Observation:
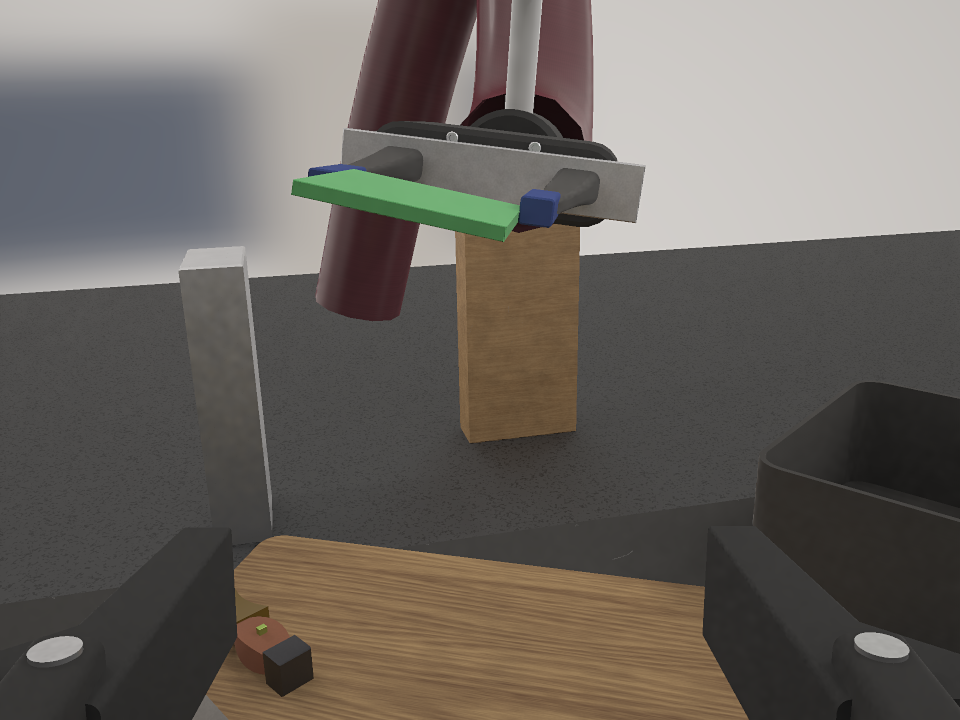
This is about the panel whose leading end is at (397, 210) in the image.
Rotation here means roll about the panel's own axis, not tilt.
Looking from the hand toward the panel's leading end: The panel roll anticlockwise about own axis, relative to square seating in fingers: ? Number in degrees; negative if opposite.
5.0
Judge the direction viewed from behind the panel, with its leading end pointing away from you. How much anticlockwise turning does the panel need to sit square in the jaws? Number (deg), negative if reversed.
-5.0
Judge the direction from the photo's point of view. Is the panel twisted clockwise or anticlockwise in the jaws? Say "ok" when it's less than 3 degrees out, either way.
Clockwise
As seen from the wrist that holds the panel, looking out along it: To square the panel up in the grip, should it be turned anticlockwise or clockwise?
Clockwise
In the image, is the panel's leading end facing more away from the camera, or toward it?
Toward
